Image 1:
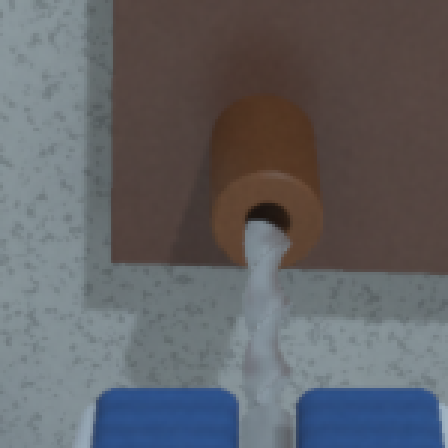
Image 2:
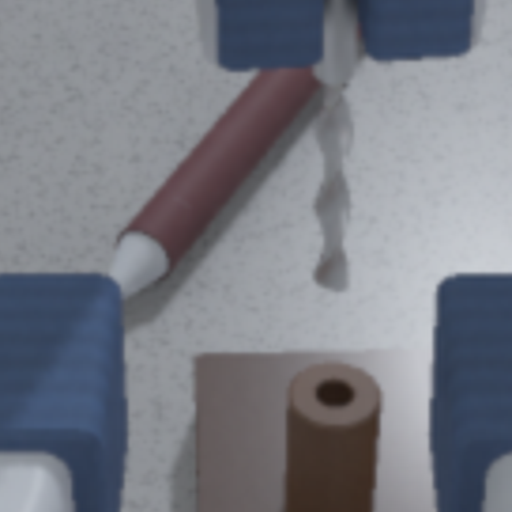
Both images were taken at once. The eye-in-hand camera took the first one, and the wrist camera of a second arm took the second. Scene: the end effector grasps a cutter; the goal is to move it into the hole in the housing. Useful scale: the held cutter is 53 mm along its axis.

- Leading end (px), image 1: x=267, y=233
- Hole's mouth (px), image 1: x=267, y=224
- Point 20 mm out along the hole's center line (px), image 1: x=272, y=330
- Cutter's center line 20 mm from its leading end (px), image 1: x=267, y=357
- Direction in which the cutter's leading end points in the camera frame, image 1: [0.00, -0.54, 0.84]
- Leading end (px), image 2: x=330, y=284
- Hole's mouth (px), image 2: x=334, y=393
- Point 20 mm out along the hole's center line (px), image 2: x=341, y=258
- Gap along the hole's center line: 11.8 mm
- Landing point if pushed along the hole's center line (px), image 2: x=326, y=361
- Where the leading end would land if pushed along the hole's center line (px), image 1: x=264, y=174
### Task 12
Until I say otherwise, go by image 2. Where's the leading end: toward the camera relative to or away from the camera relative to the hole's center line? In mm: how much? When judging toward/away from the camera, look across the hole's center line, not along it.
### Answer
Away, 5.1 mm
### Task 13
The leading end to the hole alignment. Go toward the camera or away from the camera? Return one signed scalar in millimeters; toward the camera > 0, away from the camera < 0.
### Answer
5.1
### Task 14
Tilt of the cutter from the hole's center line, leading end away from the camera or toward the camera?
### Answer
Away
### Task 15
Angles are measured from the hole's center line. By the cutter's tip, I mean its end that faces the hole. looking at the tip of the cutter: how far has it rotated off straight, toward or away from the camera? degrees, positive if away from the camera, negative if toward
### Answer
+2°
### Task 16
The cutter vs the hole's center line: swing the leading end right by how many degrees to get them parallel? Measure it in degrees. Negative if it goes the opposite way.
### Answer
-1
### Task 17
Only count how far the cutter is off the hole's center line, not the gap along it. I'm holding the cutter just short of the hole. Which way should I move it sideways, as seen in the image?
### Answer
Right.
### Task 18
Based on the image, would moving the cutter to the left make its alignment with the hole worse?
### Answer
Yes
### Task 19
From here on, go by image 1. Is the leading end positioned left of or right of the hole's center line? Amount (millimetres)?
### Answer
0.0 mm
